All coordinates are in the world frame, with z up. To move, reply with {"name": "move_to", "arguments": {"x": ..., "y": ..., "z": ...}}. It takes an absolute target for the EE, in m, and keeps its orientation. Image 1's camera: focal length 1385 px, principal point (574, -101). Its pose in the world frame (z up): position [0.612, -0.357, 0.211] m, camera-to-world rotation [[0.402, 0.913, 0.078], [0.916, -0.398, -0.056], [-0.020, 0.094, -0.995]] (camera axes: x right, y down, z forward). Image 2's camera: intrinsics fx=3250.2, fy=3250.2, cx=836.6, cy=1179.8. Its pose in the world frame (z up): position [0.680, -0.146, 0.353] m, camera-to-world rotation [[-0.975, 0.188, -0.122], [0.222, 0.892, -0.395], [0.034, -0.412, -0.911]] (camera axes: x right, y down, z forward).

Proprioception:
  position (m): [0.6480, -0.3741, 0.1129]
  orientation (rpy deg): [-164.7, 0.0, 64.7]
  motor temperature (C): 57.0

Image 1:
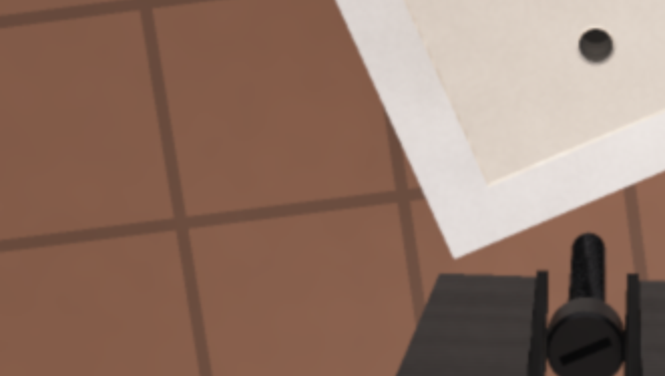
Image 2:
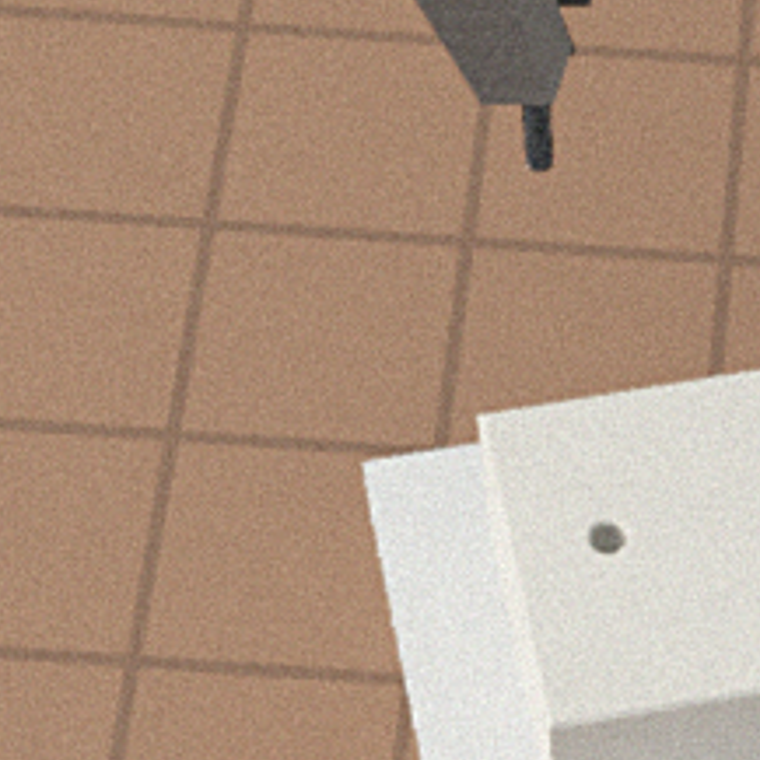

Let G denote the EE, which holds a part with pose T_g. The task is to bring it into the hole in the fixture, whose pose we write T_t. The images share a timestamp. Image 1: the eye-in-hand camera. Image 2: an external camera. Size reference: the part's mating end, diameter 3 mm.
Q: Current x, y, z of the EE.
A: [0.6480, -0.3741, 0.1129]
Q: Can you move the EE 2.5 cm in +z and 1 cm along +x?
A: {"name": "move_to", "arguments": {"x": 0.6580, "y": -0.3741, "z": 0.1379}}
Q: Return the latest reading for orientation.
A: [-164.7, 0.0, 64.7]
